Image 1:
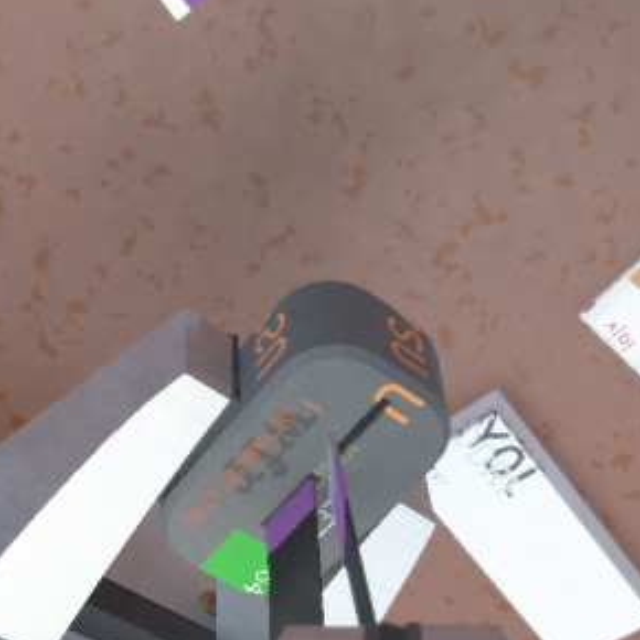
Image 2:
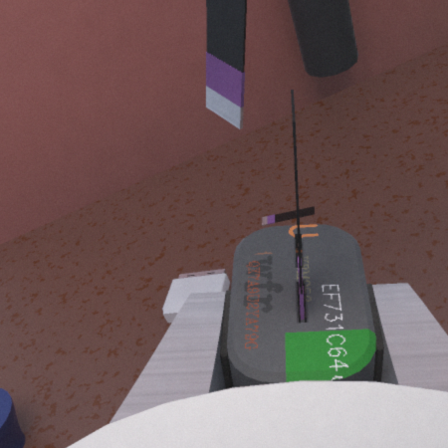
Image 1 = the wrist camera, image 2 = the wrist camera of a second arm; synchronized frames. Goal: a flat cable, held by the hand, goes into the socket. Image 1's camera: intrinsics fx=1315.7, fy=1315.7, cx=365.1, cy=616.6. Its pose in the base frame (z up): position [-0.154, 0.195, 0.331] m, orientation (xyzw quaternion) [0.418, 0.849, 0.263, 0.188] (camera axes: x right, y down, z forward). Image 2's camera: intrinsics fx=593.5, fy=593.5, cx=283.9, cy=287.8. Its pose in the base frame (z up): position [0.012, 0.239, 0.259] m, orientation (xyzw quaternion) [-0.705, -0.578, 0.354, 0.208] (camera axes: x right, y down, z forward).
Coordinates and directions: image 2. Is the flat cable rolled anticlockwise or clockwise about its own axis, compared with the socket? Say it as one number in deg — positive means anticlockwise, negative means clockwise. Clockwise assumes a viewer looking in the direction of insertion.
40
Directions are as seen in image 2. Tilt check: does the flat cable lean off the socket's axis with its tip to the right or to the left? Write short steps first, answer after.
Tip at [224, 117]
10 mm back along its center line: [224, 61]
If it were straight, that would be at [216, 61]
The difference has a component of 8.0 px to the right
At about 6.01 px/mm, that's 8.0 / 6.01 = 1.3 mm
Its tail end leans asin(1.3 / 10) = 7° that way, so its tip points to the left
Answer: left
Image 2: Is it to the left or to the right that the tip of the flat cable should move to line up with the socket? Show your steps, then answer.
Tip at [224, 117], socket at [298, 249]
Gap along the axis ≈ 24.7 mm
Pushed straight in, it lands at [238, 229]
Its miss has a component of 58.5 px to the left
Scale that way ≈ 4.98 px/mm
Offset = 58.5 / 4.98 = 11.7 mm
Answer: right
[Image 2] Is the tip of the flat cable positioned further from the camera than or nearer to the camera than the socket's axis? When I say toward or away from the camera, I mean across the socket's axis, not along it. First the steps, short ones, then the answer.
Image 2: tip at [224, 117], socket at [298, 249]
Image 1: tip at [331, 466], socket at [360, 429]
Let g be the gap along the axis, d the offset away from image 2's camera, and s the offset to the right in image 2
s ≈ -11.8 mm
In image 2 it looks 24.0 mm out along the axis: 0.78 g + 0.62 d + 0.04 s = 24.0
In image 1 it looks 3.5 mm out along the axis: 0.59 g - 0.61 d + 0.53 s = 3.5
Solving: g = 24.9 mm, d = 8.1 mm
Answer: further
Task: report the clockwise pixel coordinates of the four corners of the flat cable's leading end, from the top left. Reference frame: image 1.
[326, 431], [333, 430], [335, 500], [329, 501]
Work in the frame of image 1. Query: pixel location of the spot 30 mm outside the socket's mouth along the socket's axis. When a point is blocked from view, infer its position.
[379, 593]
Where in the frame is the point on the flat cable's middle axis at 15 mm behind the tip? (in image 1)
[355, 571]
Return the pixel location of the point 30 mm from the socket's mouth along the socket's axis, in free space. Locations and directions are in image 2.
[292, 104]
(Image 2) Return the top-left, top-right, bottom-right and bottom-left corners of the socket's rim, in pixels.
[294, 232], [301, 232], [303, 266], [296, 266]
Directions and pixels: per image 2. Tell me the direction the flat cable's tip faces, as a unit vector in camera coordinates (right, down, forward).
[-0.08, 0.74, 0.67]
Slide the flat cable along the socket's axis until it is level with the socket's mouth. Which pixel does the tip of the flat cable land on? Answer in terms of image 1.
[320, 337]
